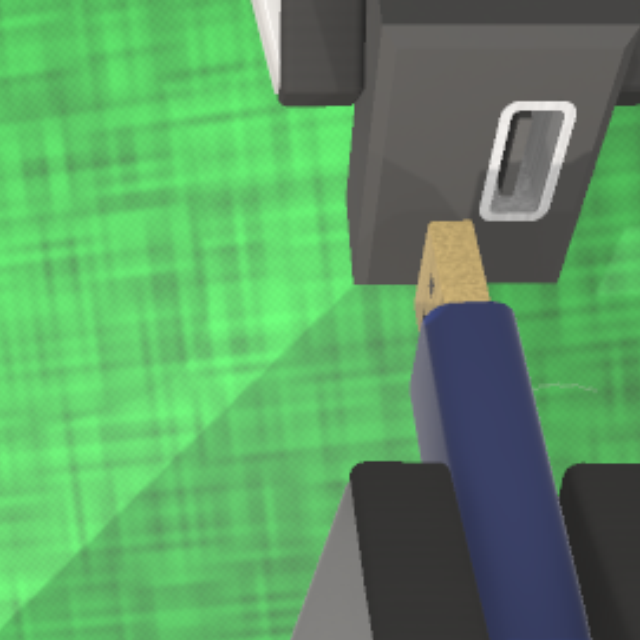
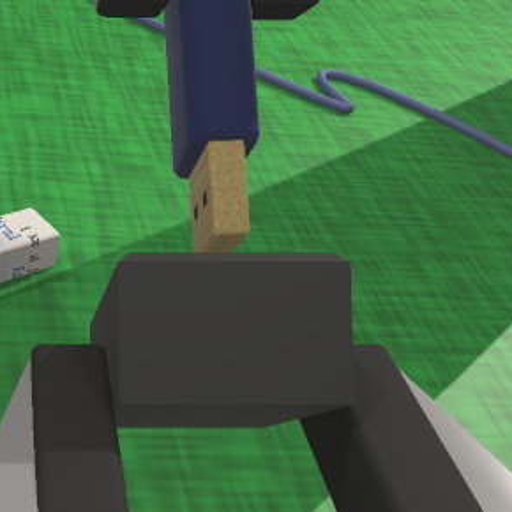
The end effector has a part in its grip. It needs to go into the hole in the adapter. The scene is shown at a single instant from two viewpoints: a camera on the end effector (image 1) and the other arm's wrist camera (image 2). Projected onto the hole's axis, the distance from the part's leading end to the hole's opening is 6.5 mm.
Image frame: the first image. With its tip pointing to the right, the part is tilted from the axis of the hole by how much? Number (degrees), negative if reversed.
-2
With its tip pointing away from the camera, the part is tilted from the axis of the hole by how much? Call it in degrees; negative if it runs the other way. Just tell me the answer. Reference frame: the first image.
-1
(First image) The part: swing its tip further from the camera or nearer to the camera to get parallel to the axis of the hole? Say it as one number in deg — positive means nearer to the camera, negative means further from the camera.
-1
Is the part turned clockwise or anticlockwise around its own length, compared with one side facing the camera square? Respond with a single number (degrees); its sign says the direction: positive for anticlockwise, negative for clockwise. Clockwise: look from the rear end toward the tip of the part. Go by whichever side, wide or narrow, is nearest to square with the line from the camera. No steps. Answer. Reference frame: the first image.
-17
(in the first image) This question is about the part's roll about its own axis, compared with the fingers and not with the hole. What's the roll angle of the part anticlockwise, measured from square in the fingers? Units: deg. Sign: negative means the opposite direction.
0
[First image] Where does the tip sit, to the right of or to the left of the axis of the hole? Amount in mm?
left, 10.1 mm
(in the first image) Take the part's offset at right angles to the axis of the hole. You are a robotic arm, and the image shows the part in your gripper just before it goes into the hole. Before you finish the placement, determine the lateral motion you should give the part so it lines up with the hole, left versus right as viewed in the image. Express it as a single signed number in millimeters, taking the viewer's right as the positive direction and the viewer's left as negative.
+10.1 mm
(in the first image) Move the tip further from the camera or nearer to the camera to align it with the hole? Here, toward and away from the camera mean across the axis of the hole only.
nearer
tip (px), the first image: (441, 263)
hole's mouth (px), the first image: (525, 164)
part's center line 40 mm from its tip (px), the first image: (507, 593)
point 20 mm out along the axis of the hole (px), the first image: (555, 307)
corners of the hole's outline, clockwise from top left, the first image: (512, 110), (566, 110), (537, 213), (488, 213)
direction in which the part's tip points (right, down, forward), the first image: [-0.06, -0.86, 0.50]
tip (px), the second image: (220, 248)
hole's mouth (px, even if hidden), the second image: (168, 283)
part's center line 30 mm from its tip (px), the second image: (206, 27)
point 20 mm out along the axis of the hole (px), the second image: (166, 122)
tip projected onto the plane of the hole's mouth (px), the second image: (221, 297)
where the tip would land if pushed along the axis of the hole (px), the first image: (435, 220)
